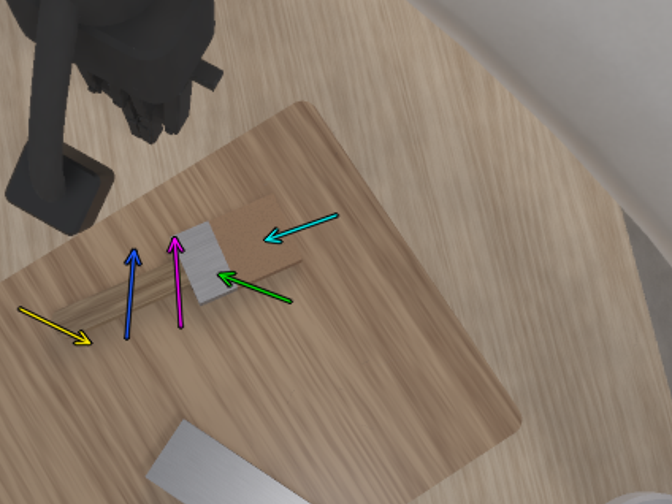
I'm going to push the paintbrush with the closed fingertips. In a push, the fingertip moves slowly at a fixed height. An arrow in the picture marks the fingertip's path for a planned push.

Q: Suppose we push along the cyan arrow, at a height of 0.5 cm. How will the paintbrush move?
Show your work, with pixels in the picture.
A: The push goes from [336, 215] to [266, 239].
In the picture, it goes mostly left.
The center of mass is at [193, 268].
The push's line passes through the center of mass.
Pushing left, through the center of mass, slides it with almost no turn.
Answer: It slides along with almost no turn.
